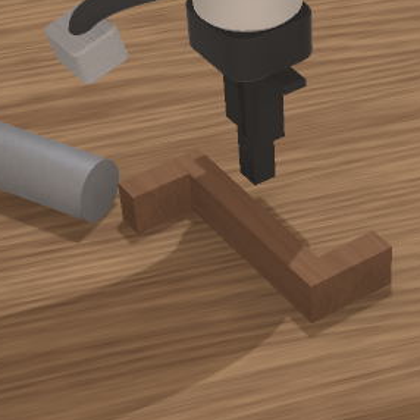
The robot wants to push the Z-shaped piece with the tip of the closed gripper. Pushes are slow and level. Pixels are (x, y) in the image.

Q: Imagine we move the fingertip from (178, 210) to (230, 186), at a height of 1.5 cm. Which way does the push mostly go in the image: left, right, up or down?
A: right

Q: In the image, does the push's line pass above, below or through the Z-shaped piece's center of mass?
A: Above it

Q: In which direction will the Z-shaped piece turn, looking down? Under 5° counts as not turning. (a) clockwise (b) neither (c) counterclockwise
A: a
